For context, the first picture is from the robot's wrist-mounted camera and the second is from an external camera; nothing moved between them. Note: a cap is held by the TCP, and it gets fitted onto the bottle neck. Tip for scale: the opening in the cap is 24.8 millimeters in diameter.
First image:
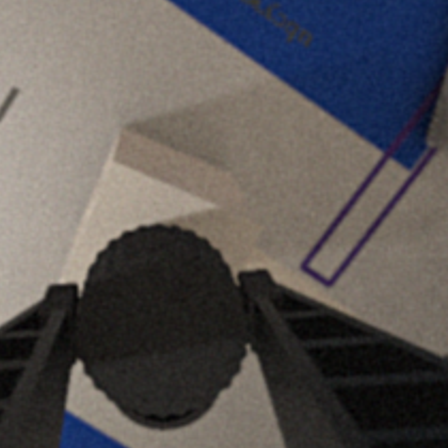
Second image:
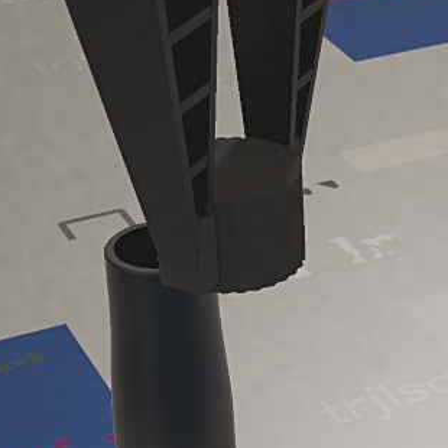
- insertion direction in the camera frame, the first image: [0.02, -0.26, 0.96]
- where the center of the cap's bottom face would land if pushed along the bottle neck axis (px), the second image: [233, 263]
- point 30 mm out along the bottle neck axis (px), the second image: [148, 118]

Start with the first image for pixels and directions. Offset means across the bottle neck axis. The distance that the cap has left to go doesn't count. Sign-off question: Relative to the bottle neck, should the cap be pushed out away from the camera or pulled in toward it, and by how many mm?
Out away from the camera, 18.3 mm
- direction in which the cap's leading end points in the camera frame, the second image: [0.02, 0.84, 0.54]
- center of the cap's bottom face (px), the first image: [159, 297]
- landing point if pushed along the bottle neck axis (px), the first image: [158, 295]
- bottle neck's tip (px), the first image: [164, 379]
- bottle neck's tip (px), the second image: [159, 245]
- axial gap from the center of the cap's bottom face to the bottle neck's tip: 1.6 mm
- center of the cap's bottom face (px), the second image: [233, 257]
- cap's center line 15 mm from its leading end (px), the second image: [229, 193]
